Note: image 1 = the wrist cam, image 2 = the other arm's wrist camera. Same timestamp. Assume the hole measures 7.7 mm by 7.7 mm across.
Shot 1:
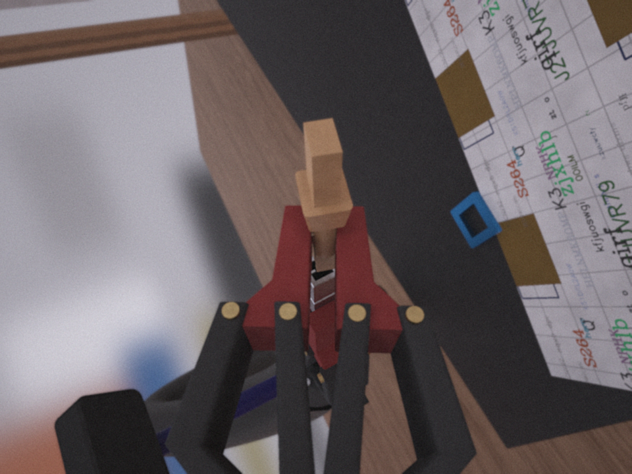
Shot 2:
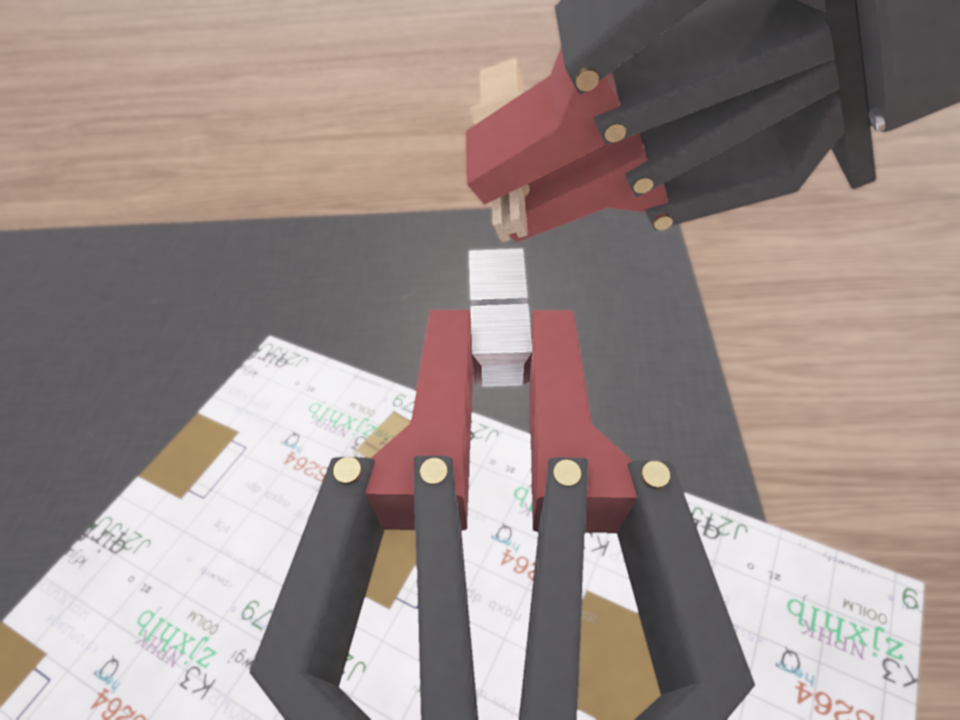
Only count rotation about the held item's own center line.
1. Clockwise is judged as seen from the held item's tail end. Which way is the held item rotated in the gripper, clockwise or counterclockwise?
counterclockwise
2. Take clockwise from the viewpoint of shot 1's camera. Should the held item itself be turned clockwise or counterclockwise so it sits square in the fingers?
clockwise
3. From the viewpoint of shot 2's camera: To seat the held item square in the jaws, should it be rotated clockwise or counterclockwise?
counterclockwise
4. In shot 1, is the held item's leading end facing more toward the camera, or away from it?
away
